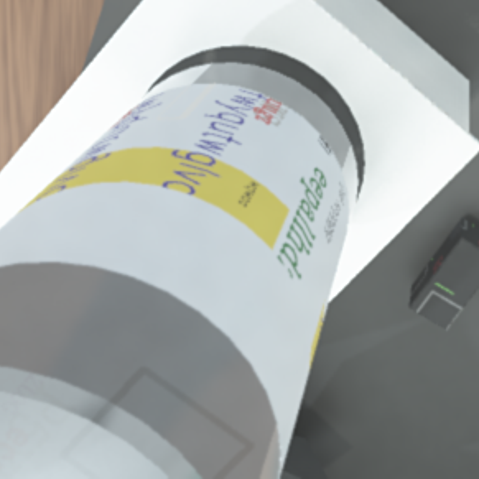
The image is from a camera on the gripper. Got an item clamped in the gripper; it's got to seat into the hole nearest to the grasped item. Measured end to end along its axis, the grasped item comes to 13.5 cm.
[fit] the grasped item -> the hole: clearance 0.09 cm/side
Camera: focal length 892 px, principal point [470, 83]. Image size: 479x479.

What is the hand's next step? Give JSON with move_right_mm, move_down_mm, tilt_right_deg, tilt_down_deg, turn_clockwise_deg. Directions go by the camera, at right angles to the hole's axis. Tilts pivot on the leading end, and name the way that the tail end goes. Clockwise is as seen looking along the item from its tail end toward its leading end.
{"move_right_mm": -0.3, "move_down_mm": -0.3, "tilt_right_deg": 0, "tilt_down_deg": 0, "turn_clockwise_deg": 0}
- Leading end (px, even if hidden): [239, 174]
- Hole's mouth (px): [247, 158]
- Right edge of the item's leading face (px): [351, 174]
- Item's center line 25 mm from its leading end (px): [214, 215]
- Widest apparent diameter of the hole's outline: 238 px
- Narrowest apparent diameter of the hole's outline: 213 px
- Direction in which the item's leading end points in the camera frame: [0.00, -0.30, 0.95]
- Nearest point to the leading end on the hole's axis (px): [238, 173]
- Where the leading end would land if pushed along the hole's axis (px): [248, 159]
